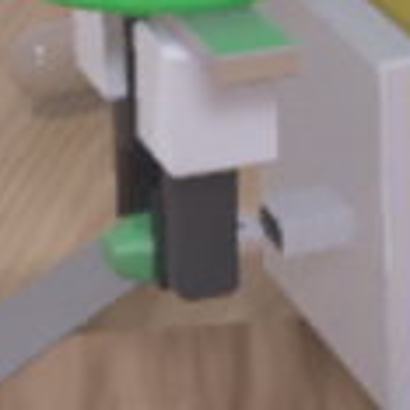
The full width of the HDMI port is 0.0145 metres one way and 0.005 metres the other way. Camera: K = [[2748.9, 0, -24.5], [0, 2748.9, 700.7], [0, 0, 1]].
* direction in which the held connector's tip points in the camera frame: [0.96, -0.22, 0.16]
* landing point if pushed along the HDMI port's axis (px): [265, 224]
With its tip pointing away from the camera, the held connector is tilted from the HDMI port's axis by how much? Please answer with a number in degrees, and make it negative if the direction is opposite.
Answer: +1.6
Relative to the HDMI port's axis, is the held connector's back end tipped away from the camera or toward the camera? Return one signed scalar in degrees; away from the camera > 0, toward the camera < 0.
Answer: -1.6
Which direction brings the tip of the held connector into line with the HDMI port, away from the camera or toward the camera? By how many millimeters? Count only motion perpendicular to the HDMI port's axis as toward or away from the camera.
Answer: Hard to tell from this view: probably between 8.0 mm toward and 4.0 mm away. I'd look again from closer, or from another side.
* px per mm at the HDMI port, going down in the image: 4.7
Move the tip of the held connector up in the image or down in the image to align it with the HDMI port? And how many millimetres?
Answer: down, 0.7 mm
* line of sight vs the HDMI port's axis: 74.8°
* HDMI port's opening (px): [270, 226]
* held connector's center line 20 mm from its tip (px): [167, 244]
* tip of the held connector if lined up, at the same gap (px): [259, 228]
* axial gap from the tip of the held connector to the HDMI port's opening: 2.6 mm
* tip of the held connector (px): [254, 226]
